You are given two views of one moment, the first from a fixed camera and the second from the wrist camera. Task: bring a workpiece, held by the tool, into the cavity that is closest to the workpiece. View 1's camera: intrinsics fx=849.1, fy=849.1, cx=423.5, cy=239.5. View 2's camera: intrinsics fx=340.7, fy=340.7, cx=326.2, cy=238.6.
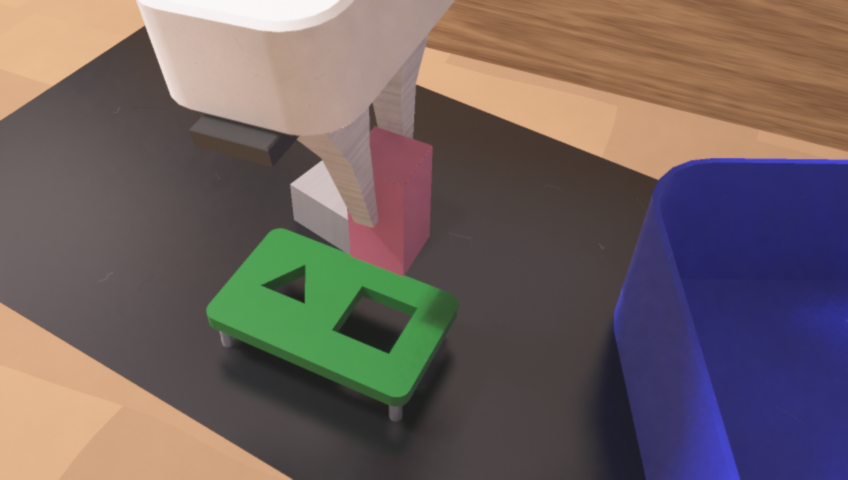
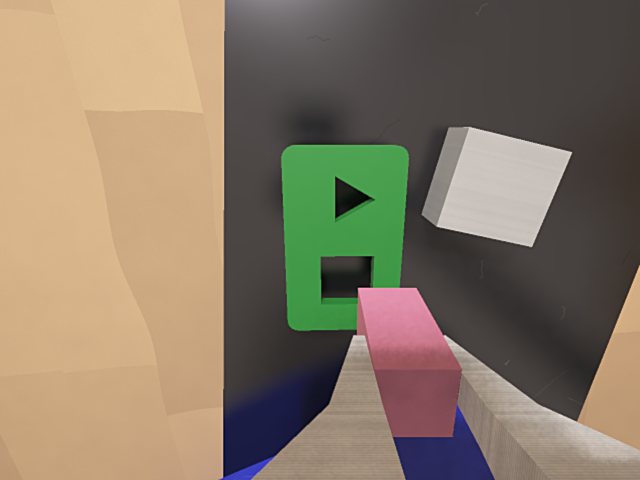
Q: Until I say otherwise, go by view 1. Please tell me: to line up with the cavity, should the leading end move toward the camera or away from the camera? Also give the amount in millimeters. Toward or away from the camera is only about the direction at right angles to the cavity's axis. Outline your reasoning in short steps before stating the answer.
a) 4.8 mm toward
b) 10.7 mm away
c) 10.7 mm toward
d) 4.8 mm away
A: View 1: leading end at x=390, y=246, cavity at x=375, y=318
View 2: leading end at x=385, y=313, cavity at x=347, y=280
Let g be the gap along the axis, d the offset away from view 1's camera, and s the offset to the right in view 1
s ≈ 5.7 mm
In view 1 it looks 26.3 mm out along the axis: 0.61 g + 0.79 d - 0.01 s = 26.3
In view 2 it looks 11.8 mm across the axis (right is positive): 0.96 d + 0.27 s = 11.8
Solving: g = 29.4 mm, d = 10.7 mm
Answer: c

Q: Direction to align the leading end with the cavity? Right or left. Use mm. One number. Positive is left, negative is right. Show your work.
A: Leading end at x=390, y=246, cavity at x=375, y=318
Gap along the axis ≈ 29.5 mm
Pushed straight in, it lands at x=389, y=297
Its miss has a component of 14.7 px right
Scale that way ≈ 2.59 px/mm
Offset = 14.7 / 2.59 = 5.7 mm
Answer: 5.7

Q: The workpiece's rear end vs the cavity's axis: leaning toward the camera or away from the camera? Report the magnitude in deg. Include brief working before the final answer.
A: If it were straight, the workpiece would be seen about 42° from end-on
It's seen about 41° from end-on
Its rear end leans 42 - 41 = 1° toward the camera, so its leading end points away from the camera
Answer: Toward, 1 degree
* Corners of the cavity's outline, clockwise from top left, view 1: x=362, y=285, x=417, y=308, x=389, y=354, x=331, y=330
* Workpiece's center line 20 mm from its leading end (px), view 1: x=389, y=208
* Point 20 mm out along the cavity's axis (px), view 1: x=374, y=285
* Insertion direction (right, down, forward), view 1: [-0.04, 0.68, 0.73]
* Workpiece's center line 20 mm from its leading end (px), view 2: x=395, y=344
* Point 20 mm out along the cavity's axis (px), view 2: x=351, y=301
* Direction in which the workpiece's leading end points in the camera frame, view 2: [0.00, -0.30, 0.95]
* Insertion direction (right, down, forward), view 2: [-0.03, -0.31, 0.95]
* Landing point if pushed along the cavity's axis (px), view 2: x=373, y=280
